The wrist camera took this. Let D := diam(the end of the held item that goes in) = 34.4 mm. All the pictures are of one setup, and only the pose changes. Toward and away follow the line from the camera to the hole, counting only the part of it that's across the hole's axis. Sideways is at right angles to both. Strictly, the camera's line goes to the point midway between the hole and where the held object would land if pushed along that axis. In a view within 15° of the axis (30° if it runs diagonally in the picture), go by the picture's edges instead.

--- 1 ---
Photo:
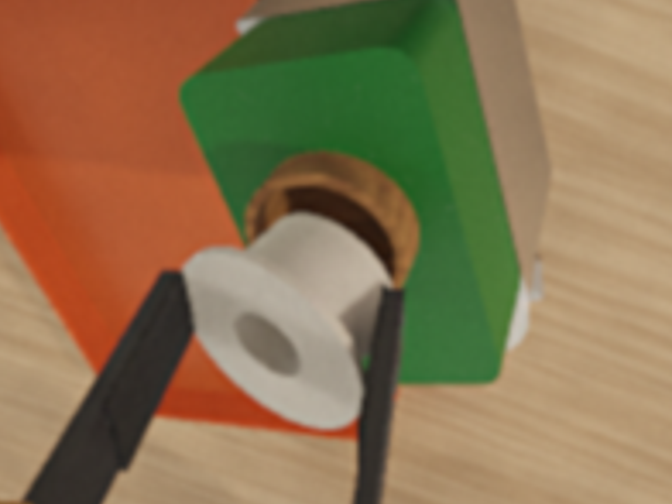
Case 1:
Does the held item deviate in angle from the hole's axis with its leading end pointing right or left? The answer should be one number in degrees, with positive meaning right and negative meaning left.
12
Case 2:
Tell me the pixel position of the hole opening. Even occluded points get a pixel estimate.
x=323, y=248
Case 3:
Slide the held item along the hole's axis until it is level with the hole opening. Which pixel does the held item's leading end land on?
x=342, y=257
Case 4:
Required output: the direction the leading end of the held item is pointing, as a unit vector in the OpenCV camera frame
[0.49, -0.52, 0.70]

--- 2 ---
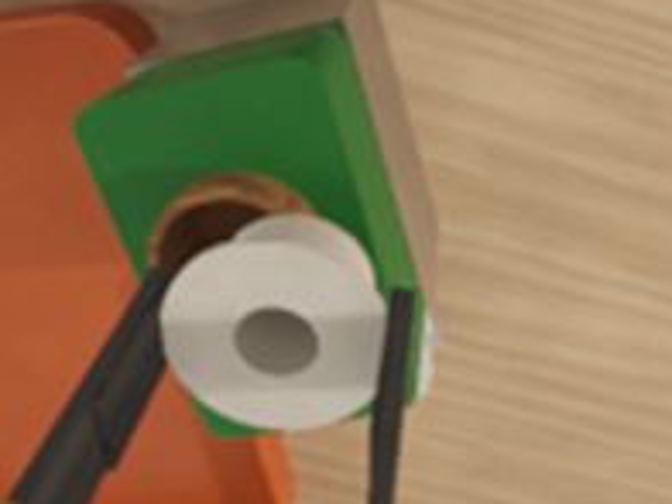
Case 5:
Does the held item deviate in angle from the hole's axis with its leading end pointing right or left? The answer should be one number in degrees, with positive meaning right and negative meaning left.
-2
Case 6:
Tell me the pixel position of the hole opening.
x=233, y=269
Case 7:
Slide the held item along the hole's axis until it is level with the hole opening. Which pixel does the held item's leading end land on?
x=299, y=277
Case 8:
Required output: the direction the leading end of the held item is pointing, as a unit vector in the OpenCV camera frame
[0.02, -0.43, 0.90]

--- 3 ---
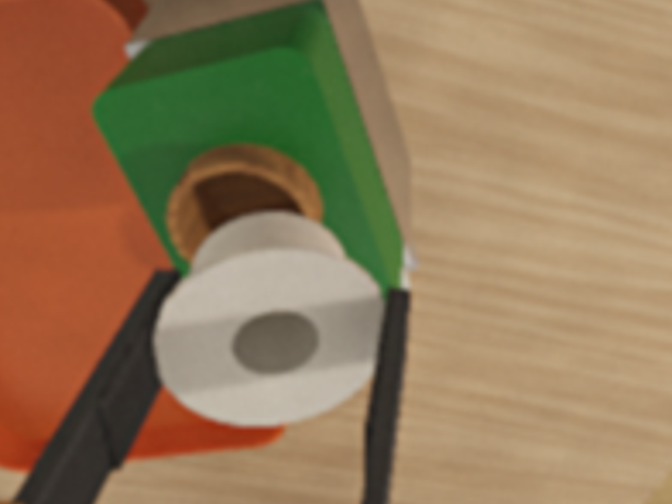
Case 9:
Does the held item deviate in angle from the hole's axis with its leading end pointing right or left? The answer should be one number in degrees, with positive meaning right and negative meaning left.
-12
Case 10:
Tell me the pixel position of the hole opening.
x=242, y=227
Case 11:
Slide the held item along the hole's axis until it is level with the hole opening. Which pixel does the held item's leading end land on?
x=291, y=200
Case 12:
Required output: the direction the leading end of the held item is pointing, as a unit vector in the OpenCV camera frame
[-0.24, -0.50, 0.83]

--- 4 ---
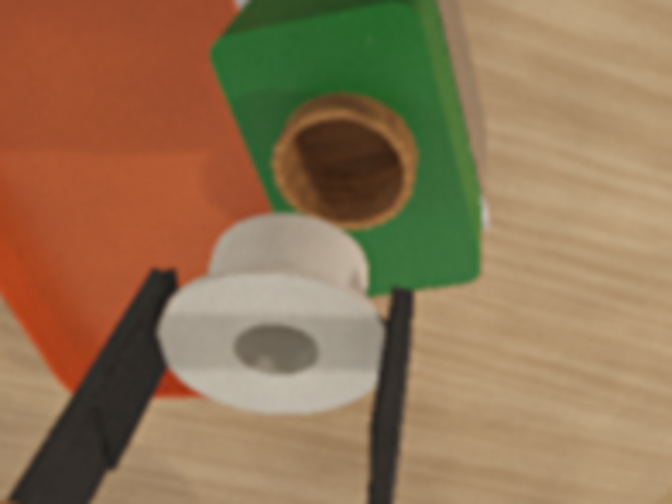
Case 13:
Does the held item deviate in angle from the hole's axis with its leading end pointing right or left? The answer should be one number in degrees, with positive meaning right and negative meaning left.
-7
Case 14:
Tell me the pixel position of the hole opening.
x=343, y=173
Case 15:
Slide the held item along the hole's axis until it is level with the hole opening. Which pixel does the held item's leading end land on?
x=328, y=158
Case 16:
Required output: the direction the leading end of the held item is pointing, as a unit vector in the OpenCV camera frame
[-0.03, -0.65, 0.76]

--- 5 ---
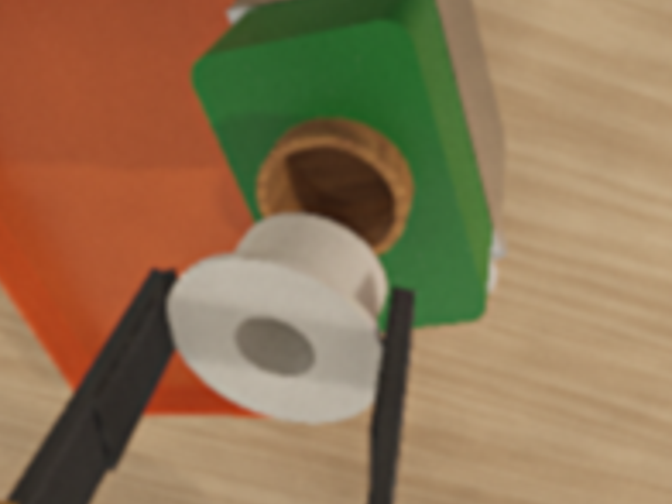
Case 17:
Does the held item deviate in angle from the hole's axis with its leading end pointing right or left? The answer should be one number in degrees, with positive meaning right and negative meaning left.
4
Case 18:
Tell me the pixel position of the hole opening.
x=330, y=204
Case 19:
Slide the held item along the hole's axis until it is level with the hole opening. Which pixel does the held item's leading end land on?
x=343, y=199
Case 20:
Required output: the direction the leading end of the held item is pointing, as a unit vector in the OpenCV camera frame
[0.21, -0.56, 0.80]

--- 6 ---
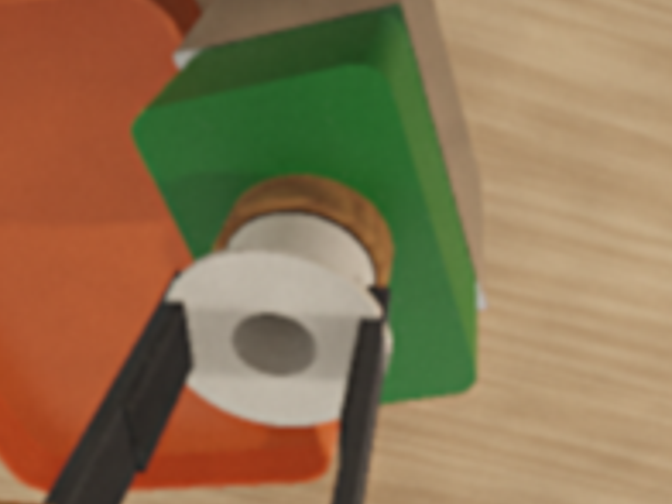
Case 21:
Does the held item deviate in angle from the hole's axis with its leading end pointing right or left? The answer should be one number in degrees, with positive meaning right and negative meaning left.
0
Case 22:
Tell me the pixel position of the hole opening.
x=300, y=273
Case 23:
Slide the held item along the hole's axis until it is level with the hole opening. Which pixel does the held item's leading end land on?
x=300, y=273
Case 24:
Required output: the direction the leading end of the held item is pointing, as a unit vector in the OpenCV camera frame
[0.06, -0.51, 0.86]

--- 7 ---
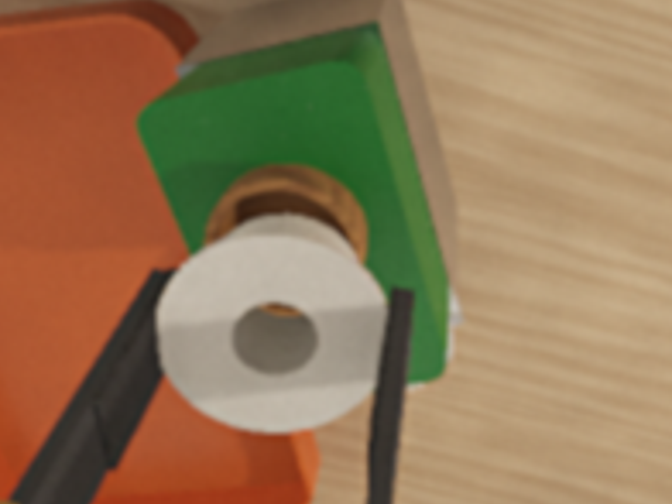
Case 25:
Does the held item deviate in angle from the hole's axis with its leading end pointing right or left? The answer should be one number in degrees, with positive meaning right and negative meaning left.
-6
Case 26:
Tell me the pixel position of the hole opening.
x=283, y=252
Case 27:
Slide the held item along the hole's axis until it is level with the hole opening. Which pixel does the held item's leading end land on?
x=303, y=243
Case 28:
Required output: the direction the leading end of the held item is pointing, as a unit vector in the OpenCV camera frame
[-0.09, -0.38, 0.92]

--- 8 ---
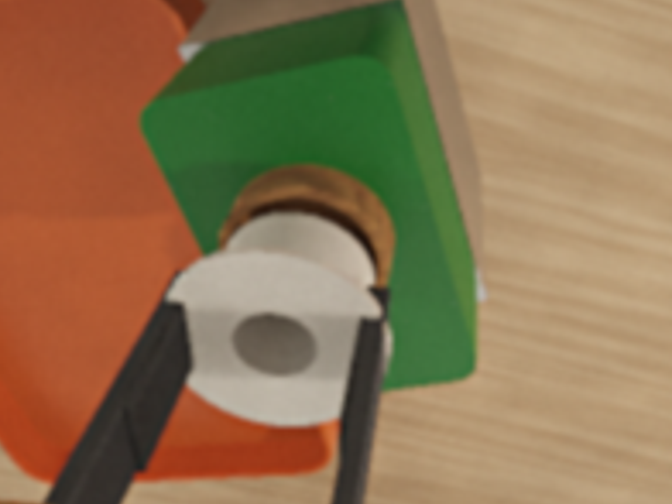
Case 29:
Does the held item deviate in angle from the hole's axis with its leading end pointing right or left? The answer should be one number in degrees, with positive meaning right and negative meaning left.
0
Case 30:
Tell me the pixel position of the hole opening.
x=303, y=261
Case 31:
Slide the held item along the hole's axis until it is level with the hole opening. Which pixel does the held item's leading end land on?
x=303, y=261
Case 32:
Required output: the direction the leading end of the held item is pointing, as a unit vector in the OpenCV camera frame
[0.05, -0.51, 0.86]
